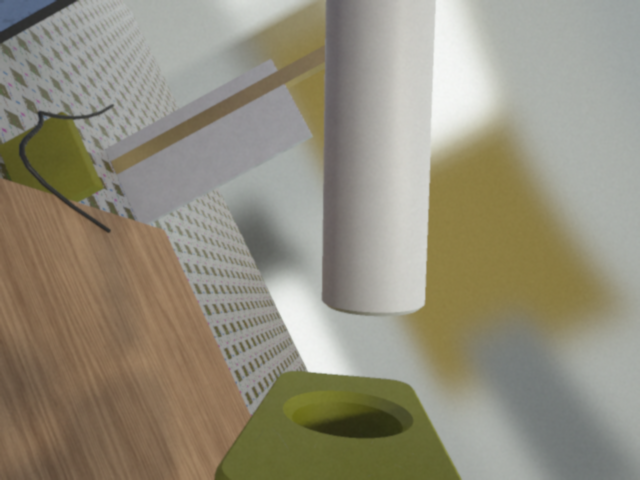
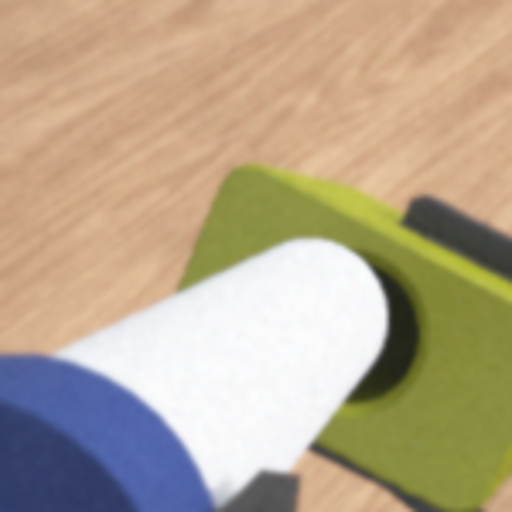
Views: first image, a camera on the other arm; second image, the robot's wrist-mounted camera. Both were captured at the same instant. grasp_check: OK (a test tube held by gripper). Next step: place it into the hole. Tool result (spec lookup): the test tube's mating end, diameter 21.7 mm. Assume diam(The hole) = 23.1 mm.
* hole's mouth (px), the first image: (347, 410)
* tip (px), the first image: (372, 304)
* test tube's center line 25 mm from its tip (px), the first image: (375, 186)
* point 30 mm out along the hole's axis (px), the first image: (358, 267)
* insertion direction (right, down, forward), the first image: [-0.08, 1.00, -0.04]
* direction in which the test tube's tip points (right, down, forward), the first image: [-0.01, 1.00, 0.10]
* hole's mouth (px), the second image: (348, 334)
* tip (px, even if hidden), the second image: (313, 315)
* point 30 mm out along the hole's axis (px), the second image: (293, 343)
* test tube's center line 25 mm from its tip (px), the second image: (278, 343)
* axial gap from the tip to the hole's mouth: 22.4 mm
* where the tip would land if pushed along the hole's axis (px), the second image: (351, 311)
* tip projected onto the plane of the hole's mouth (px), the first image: (364, 410)

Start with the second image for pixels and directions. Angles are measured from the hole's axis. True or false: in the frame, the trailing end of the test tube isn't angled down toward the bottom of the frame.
False

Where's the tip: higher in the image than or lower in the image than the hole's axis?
higher
